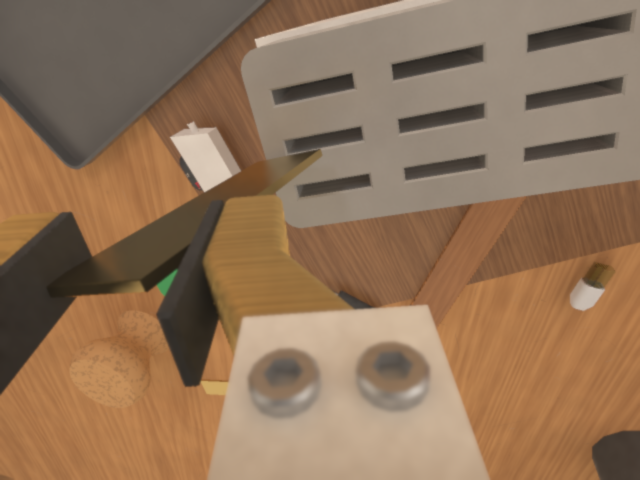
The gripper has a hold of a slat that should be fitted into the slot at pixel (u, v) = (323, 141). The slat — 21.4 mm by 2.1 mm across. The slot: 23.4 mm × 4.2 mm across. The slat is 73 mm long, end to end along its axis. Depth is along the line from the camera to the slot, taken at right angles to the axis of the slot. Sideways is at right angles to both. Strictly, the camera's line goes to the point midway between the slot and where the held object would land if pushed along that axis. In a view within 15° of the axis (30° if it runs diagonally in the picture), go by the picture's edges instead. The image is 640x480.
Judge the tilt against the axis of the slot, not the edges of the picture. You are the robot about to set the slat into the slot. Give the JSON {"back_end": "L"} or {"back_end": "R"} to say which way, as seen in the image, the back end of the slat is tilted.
{"back_end": "L"}
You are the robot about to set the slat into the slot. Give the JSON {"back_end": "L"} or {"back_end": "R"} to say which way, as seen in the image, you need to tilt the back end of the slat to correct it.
{"back_end": "R"}
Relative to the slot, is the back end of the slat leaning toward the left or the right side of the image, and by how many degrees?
Toward the left side, 13 degrees
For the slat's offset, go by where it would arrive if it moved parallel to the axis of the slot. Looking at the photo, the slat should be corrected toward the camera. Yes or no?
Yes
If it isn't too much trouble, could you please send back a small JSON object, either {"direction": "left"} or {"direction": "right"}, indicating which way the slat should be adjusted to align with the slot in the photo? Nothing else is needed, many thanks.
{"direction": "right"}
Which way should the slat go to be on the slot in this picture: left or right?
right
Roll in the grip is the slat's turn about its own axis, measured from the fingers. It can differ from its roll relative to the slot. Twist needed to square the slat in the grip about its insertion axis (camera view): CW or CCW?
CW
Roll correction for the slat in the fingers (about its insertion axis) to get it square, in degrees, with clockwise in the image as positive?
11°
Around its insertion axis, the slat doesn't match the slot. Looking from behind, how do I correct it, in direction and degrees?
Clockwise by 4°
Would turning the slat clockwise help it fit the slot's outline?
Yes.
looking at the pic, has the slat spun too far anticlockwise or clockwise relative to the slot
anticlockwise
